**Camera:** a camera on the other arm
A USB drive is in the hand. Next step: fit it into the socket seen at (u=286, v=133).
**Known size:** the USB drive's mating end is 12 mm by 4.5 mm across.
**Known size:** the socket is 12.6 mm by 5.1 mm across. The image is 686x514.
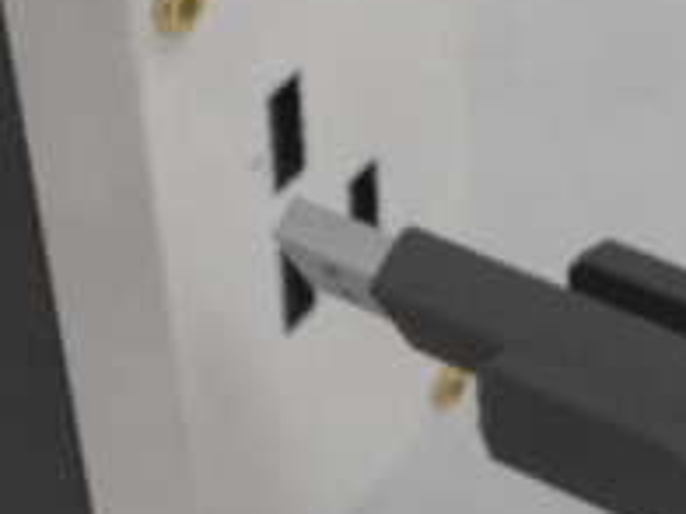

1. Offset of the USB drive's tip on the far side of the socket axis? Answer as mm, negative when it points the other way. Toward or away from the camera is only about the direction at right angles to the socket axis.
-13

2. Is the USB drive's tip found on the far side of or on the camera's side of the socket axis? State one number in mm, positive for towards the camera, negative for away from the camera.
13

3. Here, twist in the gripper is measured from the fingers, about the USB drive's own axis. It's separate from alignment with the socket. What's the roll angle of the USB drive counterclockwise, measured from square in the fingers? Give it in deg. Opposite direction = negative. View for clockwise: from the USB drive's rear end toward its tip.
26

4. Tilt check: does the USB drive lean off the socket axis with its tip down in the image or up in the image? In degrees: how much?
Down, 1 deg

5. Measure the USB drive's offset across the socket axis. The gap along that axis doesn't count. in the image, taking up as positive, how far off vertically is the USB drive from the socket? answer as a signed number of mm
-9 mm

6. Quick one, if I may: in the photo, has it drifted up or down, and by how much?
Down, 9 mm

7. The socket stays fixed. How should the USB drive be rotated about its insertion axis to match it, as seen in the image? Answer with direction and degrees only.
clockwise 26 degrees

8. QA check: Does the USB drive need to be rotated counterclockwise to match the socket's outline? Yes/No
No

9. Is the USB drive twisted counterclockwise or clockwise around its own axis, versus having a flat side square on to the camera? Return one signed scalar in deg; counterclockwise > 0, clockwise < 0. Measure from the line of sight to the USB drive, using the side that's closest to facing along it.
-15

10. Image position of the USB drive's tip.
(303, 242)

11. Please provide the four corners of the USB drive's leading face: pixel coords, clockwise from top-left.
(293, 193), (336, 249), (312, 288), (268, 234)

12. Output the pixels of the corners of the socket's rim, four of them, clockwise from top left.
(267, 97), (298, 71), (305, 167), (275, 194)

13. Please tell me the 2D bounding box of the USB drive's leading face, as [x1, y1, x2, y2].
[268, 193, 336, 288]

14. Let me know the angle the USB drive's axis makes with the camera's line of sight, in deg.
60 deg

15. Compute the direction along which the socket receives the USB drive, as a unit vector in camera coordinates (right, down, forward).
[-0.81, -0.38, 0.45]

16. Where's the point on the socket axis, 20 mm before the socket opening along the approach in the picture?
(449, 203)

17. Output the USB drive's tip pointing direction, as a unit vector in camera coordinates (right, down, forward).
[-0.81, -0.35, 0.47]

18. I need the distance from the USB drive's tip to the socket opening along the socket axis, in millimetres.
14 mm

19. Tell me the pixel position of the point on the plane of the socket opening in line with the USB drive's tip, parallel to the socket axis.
(187, 189)

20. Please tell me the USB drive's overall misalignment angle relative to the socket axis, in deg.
2 deg
